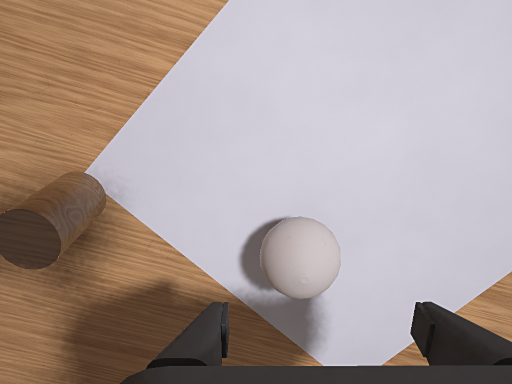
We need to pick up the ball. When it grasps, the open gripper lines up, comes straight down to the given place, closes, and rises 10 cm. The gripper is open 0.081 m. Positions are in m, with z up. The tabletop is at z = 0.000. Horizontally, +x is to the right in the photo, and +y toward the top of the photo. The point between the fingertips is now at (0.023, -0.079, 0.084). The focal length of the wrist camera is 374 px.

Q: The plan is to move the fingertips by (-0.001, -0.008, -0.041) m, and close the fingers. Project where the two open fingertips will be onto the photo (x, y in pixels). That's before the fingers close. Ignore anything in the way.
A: (231, 280) and (378, 280)

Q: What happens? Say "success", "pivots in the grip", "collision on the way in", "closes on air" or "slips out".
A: slips out
